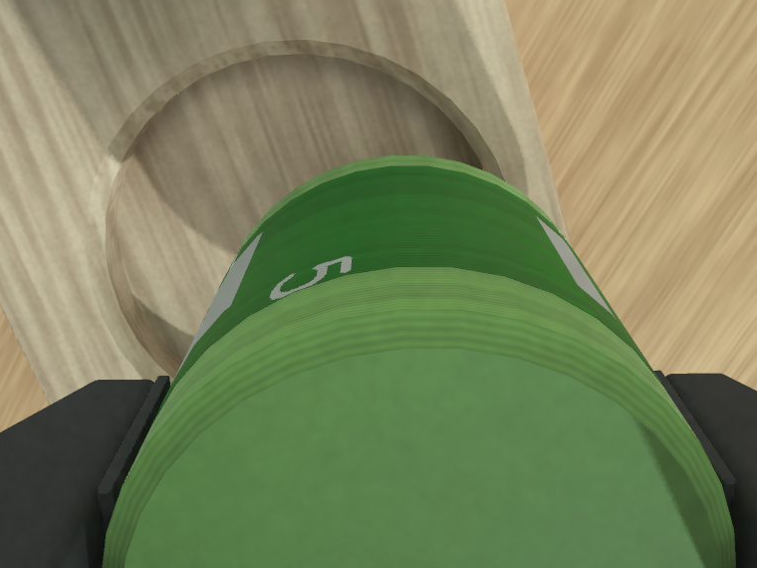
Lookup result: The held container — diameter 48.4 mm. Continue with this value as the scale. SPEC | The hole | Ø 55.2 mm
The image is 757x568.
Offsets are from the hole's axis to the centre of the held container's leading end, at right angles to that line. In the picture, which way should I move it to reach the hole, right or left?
left

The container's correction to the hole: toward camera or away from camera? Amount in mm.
Toward camera, 6.3 mm.

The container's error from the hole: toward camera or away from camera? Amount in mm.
Away from camera, 6.3 mm.
